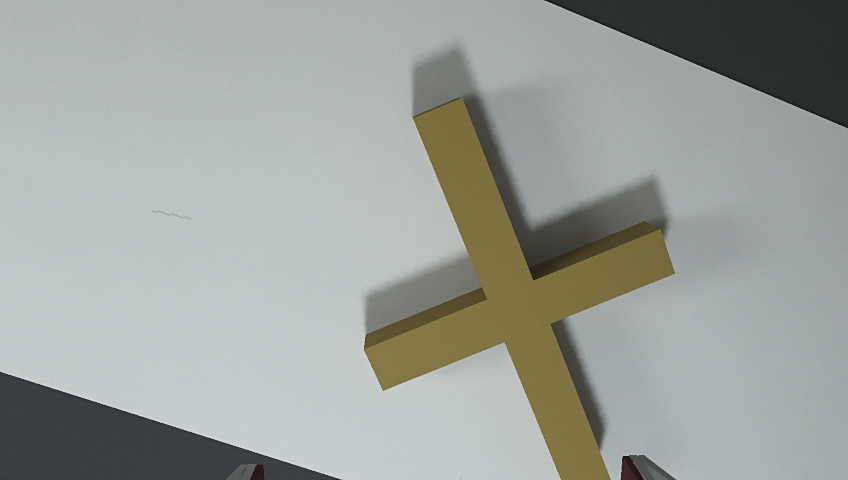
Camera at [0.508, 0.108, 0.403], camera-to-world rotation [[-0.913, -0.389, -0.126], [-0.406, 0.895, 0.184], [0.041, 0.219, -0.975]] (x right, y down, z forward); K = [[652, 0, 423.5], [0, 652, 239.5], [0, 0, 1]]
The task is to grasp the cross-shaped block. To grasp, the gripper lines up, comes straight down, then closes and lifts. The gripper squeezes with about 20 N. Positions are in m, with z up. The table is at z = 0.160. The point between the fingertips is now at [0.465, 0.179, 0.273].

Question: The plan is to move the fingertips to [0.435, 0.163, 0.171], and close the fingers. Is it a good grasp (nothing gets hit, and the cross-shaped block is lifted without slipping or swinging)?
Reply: Yes.
